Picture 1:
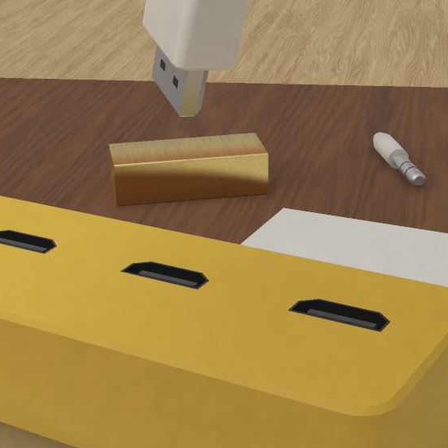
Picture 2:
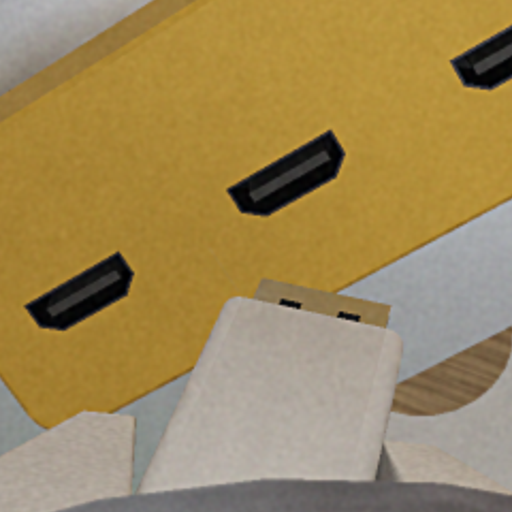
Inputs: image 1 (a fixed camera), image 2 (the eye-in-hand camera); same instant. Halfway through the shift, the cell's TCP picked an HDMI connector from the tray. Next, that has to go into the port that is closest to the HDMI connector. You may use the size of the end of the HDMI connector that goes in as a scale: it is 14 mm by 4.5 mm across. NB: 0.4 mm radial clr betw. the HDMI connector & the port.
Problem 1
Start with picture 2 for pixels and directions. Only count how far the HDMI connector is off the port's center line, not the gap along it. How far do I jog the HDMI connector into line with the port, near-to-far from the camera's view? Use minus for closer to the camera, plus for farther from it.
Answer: -4.5 mm

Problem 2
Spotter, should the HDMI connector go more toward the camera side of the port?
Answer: Yes
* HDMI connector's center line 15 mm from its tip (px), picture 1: (193, 11)
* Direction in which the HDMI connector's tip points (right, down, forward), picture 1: [-0.14, 0.83, 0.54]
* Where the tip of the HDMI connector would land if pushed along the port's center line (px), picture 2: (305, 208)
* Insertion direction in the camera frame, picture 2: [0.06, -0.38, 0.92]

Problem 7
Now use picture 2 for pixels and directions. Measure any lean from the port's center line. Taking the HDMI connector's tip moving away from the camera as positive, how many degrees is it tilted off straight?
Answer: -4°

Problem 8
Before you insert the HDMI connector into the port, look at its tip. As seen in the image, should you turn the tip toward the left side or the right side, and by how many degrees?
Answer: The left side, 15 degrees
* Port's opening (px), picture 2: (289, 178)
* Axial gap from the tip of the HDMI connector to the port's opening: 30.2 mm
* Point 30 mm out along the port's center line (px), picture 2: (304, 271)
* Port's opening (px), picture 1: (167, 273)
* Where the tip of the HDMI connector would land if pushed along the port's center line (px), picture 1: (183, 264)
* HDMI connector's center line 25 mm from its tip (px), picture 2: (276, 446)

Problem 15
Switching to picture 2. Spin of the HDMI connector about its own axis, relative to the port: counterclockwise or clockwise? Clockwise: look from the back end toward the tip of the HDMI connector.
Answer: Clockwise

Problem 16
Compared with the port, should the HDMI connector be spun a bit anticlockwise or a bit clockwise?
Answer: anticlockwise
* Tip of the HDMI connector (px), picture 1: (177, 96)
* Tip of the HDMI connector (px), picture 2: (323, 307)

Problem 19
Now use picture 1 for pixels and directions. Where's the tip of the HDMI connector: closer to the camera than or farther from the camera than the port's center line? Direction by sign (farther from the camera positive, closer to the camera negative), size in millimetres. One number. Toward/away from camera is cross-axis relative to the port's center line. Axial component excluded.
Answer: 3.8

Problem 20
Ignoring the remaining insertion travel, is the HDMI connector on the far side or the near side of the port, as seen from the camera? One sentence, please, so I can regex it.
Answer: It is on the far side.

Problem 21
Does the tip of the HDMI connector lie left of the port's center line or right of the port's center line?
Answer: Right

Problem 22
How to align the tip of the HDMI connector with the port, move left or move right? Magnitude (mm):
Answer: Left, 2.8 mm
